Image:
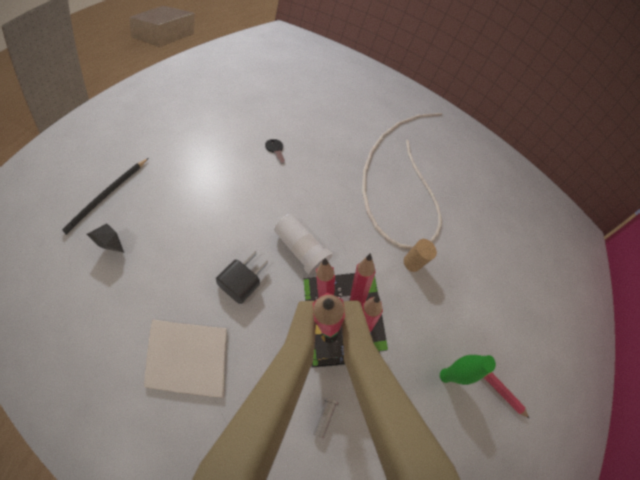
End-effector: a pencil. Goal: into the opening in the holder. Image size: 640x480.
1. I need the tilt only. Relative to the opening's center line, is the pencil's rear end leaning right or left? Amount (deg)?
0°
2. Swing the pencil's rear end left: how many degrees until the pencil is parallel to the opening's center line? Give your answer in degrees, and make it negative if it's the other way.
0
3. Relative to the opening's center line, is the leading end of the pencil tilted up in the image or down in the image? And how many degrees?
Up, 9°
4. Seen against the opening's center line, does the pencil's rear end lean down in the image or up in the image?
Down
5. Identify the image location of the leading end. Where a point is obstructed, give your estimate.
(329, 328)
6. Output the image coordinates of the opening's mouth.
(329, 335)
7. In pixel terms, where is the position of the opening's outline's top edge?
(329, 326)
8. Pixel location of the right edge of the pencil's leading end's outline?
(337, 328)
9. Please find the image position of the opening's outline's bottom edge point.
(329, 343)
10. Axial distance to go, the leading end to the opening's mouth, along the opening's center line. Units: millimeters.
Can't tell exactly when looking along the axis: roughly 8 to 29 mm. A look from the side would help.
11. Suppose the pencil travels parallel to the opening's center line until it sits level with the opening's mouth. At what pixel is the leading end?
(329, 335)
